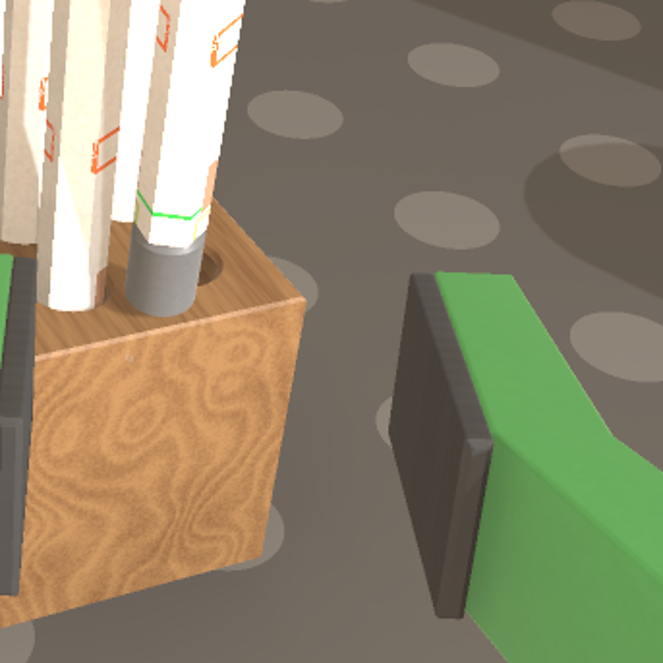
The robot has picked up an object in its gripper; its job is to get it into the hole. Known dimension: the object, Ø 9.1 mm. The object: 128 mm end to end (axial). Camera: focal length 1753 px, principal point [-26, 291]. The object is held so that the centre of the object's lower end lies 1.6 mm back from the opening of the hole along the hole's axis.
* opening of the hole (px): [179, 261]
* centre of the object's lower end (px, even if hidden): [159, 296]
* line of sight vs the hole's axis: 55°
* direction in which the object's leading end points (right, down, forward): [-0.03, 0.70, 0.71]
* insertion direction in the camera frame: [-0.03, 0.81, 0.59]
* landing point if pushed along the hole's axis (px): [158, 306]
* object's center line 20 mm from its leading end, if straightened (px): [174, 163]
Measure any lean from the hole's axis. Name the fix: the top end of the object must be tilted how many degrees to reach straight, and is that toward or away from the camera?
9 degrees away from the camera
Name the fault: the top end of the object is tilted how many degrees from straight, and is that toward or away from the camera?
9 degrees toward the camera
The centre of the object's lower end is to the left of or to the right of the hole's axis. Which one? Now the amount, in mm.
left, 2.1 mm
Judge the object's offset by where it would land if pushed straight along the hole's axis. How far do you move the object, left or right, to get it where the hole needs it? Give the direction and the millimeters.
2.1 mm right
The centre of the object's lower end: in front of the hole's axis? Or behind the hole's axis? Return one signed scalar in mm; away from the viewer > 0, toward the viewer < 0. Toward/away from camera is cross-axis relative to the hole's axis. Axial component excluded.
-10.7
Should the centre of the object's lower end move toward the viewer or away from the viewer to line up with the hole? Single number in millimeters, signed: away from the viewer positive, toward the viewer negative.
10.7
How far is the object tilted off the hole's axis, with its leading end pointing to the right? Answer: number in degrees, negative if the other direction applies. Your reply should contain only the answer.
-1
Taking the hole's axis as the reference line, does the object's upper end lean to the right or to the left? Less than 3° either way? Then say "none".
none
